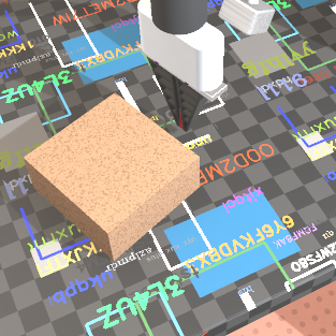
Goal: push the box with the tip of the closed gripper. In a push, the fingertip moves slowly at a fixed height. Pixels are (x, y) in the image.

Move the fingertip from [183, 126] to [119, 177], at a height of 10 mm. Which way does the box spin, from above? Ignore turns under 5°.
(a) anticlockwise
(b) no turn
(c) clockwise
b

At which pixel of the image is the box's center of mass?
[114, 172]

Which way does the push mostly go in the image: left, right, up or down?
left
